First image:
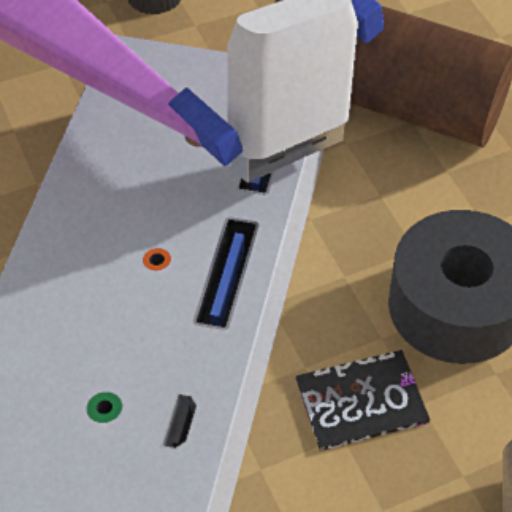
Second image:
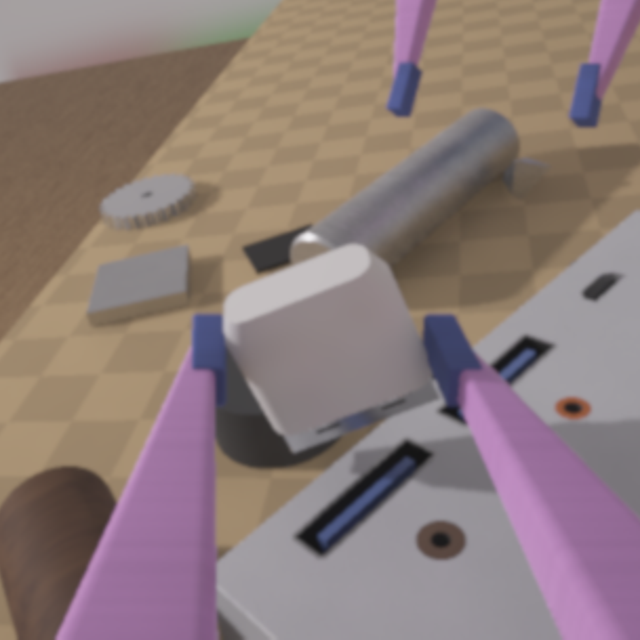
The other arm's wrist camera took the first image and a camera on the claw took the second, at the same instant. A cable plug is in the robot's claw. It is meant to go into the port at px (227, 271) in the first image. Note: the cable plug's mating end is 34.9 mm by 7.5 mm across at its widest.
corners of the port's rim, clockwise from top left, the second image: (437, 411), (525, 335), (554, 345), (466, 425)
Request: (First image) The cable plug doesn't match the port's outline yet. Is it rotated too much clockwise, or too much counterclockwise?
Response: It's rotated too much clockwise.
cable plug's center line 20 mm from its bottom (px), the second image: (330, 352)
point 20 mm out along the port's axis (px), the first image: (221, 221)
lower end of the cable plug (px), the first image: (288, 155)
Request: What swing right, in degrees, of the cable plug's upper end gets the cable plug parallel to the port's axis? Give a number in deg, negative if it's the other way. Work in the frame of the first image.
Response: -3.6
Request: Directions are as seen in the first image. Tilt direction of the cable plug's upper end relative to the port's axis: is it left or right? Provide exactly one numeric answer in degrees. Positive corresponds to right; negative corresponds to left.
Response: 3.6
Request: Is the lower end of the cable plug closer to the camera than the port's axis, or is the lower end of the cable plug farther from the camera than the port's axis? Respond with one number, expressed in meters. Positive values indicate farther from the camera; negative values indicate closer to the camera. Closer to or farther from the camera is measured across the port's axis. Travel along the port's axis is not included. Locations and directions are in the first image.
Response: 0.0321
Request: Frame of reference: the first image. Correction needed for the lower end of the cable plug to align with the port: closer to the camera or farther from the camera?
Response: closer
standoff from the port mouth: 0.0091 m
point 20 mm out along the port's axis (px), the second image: (485, 307)
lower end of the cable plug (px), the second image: (362, 414)
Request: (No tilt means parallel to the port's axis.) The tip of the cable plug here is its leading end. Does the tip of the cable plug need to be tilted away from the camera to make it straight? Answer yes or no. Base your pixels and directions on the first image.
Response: yes
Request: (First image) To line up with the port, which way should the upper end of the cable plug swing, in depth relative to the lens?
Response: Toward the lens
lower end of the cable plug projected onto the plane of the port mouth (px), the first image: (288, 178)
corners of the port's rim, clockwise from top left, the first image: (228, 218), (256, 223), (225, 328), (195, 322)
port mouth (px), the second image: (497, 377)
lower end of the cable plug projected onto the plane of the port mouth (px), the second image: (370, 446)
